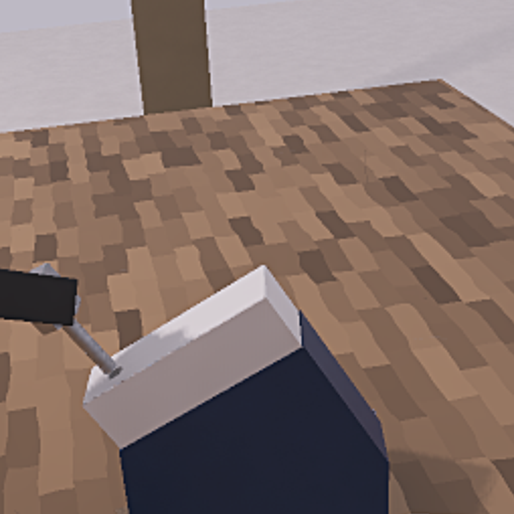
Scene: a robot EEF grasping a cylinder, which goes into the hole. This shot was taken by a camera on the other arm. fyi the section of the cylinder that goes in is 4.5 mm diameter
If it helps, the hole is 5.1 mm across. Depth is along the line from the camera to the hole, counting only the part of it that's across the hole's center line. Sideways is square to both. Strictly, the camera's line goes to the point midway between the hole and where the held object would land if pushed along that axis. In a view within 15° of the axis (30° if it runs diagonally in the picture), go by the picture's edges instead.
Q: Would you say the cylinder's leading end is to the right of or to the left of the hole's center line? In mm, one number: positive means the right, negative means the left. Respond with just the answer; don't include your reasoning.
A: -0.2

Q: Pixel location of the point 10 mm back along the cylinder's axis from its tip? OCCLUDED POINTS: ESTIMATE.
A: [87, 344]

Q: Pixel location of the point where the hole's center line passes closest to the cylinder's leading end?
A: [111, 368]

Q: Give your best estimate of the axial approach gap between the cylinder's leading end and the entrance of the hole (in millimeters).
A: 1.8 mm

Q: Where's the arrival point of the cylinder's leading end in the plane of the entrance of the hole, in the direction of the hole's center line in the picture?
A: [114, 373]

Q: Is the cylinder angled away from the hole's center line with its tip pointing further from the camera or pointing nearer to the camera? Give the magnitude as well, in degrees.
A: Nearer, 1.1°

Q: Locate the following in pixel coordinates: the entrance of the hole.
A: [115, 372]

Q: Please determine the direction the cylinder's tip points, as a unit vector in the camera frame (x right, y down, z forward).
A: [0.60, 0.69, 0.41]
